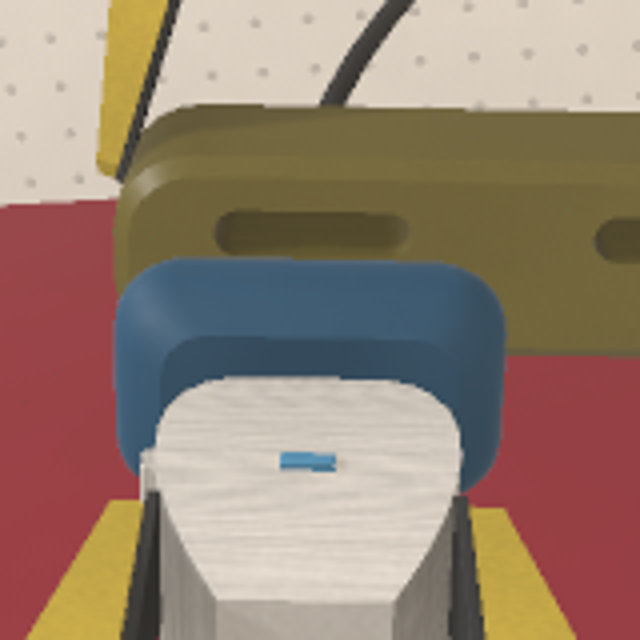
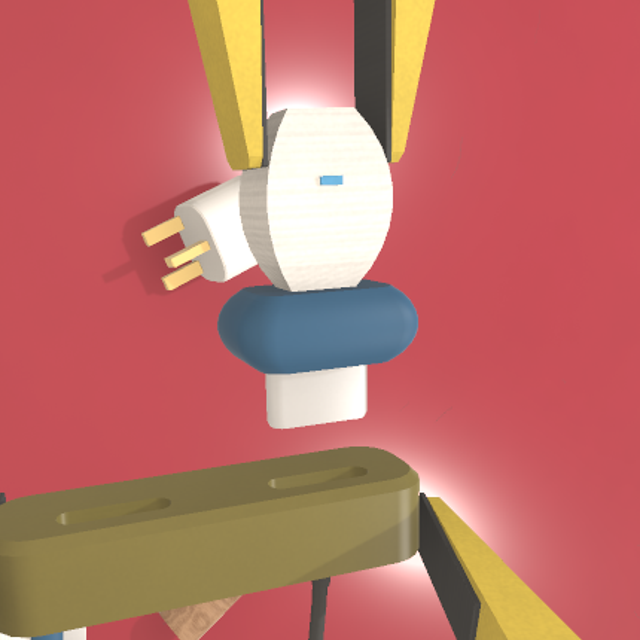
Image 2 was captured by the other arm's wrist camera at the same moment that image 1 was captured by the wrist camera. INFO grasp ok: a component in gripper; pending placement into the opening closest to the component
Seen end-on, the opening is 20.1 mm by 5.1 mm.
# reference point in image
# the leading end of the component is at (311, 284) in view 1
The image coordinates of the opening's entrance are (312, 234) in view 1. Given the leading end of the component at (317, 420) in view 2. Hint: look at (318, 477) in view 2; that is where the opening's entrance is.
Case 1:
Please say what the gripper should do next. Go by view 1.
It's lined up and straight, so push it straight in.
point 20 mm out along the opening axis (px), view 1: (310, 327)
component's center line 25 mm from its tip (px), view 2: (315, 286)
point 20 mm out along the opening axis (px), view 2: (316, 374)
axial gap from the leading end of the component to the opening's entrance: 11.3 mm
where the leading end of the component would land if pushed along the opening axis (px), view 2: (318, 477)
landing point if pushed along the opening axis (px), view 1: (312, 234)
